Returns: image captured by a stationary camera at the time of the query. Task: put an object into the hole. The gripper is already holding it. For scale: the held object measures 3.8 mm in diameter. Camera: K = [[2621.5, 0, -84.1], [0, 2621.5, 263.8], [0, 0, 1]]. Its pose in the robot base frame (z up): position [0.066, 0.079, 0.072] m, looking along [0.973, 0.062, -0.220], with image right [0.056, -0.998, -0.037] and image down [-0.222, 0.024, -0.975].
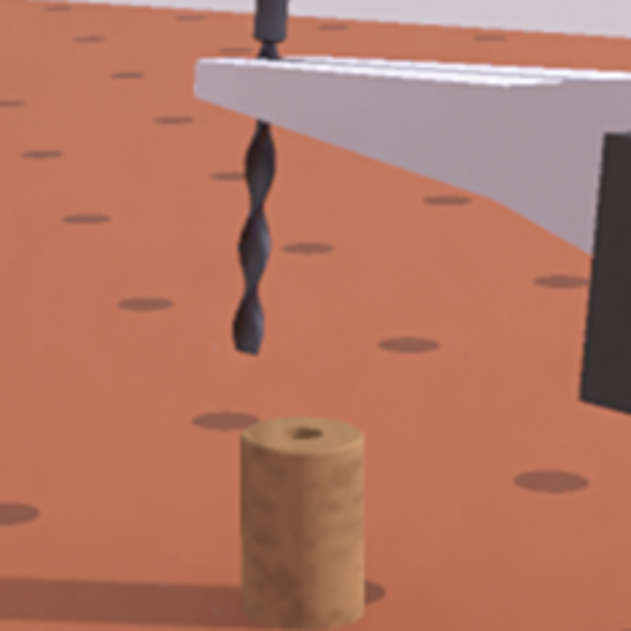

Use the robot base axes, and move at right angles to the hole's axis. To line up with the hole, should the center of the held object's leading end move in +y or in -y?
-y
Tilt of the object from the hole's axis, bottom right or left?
Left
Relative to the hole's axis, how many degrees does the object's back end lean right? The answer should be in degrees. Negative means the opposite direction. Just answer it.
5
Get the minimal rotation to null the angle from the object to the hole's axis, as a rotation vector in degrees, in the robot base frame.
[-5, -3, 0]
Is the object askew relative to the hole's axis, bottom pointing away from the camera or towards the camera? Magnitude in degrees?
3° towards
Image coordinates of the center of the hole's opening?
(301, 433)
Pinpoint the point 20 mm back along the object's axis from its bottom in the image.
(259, 178)
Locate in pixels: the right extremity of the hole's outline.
(323, 433)
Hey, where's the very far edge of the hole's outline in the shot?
(301, 427)
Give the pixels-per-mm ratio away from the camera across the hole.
2.5
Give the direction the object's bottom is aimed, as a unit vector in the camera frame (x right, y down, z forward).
[-0.05, 0.98, 0.18]
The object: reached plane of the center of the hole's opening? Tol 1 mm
No
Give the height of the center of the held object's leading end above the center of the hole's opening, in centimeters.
0.99
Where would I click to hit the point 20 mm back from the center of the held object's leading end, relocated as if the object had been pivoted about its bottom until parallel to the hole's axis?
(244, 179)
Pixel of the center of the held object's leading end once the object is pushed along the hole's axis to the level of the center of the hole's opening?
(247, 435)
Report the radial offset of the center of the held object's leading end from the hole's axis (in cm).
0.63
